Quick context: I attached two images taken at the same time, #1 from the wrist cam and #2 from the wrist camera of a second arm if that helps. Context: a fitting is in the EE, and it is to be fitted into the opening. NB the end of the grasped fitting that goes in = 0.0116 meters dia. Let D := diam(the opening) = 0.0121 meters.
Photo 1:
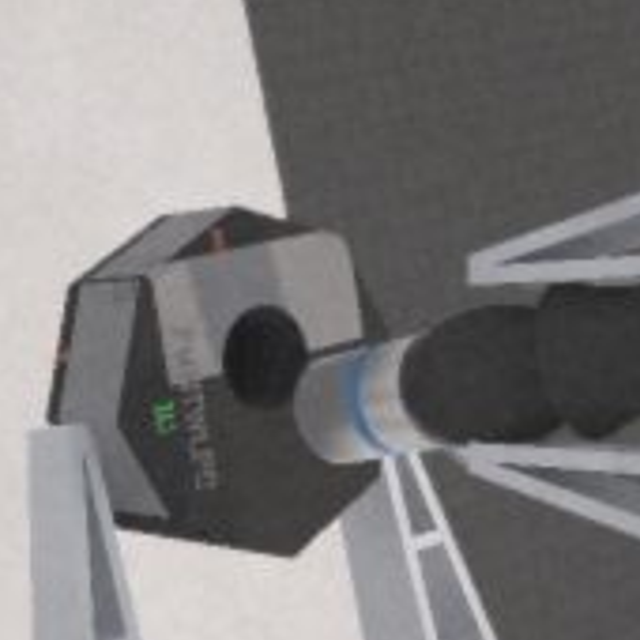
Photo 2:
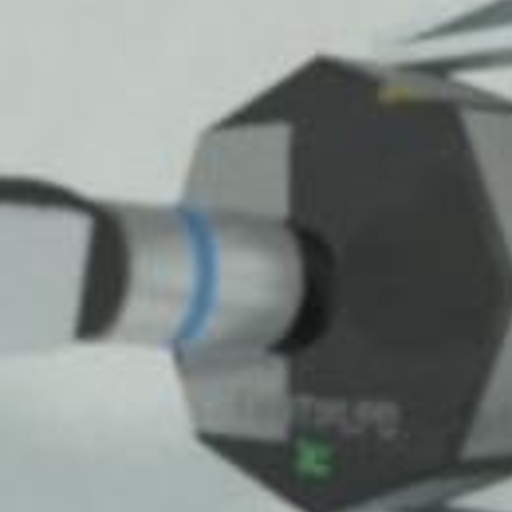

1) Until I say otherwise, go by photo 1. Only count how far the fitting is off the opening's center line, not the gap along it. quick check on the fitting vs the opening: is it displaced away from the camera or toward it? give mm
away from the camera, 2 mm
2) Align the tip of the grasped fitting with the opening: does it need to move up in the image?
Yes
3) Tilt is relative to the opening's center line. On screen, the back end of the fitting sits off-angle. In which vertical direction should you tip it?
Down
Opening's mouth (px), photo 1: (266, 359)
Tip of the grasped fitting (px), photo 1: (333, 410)
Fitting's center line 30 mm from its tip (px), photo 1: (548, 366)
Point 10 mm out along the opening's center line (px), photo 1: (324, 359)
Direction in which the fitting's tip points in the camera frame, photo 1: [-0.50, 0.17, 0.85]
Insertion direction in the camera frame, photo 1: [-0.50, 0.00, 0.87]
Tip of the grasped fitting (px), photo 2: (258, 281)
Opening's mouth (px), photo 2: (284, 287)
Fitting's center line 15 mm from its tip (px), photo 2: (105, 271)
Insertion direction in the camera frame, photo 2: [0.81, 0.01, 0.58]
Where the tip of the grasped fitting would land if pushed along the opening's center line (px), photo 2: (335, 282)
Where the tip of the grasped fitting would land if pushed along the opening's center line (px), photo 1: (277, 408)
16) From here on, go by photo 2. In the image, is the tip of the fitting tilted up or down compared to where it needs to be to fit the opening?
down
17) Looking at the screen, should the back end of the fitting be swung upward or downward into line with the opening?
downward
